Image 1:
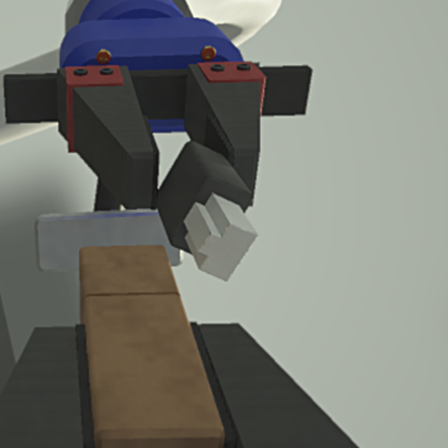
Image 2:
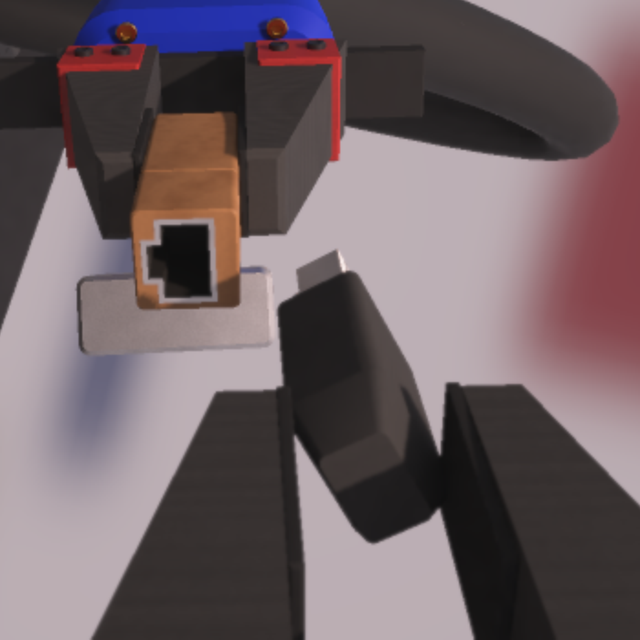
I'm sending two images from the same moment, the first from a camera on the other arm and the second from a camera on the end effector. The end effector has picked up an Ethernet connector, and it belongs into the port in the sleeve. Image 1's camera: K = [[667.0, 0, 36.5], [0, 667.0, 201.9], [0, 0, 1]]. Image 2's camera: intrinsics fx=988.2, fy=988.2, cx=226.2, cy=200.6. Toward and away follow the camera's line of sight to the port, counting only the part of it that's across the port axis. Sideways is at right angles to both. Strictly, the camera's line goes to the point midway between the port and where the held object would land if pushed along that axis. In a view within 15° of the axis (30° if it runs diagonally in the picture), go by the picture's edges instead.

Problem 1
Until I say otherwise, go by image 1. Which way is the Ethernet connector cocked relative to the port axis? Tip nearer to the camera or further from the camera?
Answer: nearer
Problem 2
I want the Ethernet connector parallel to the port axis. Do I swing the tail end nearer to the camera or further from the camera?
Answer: nearer
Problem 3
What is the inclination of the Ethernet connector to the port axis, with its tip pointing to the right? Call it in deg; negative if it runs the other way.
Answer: +1
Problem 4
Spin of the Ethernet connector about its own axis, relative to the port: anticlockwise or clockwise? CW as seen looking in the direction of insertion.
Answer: anticlockwise
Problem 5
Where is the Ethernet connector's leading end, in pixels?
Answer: [228, 253]
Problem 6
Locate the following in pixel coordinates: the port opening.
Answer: [121, 282]
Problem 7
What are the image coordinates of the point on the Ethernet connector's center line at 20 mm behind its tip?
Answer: [206, 211]
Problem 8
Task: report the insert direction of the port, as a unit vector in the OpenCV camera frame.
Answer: [-0.01, 0.44, -0.90]
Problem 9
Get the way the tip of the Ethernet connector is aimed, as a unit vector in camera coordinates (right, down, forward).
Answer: [-0.01, 0.39, -0.92]
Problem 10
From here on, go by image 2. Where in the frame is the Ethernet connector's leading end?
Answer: [334, 290]
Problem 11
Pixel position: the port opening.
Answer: [186, 261]
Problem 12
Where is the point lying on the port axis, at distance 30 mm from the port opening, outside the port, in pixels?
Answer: [174, 371]
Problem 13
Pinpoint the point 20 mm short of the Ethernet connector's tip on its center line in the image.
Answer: [349, 360]
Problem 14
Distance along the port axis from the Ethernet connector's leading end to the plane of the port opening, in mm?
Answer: 6.5 mm
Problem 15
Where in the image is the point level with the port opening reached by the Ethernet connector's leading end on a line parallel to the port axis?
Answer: [330, 270]
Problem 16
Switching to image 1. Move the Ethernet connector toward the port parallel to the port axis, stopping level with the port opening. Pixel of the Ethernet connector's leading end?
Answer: [237, 270]
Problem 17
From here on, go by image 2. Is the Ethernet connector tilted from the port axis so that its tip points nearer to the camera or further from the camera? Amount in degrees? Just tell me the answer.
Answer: 3° further
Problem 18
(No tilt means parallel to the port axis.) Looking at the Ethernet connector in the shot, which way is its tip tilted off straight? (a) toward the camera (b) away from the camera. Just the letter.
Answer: b
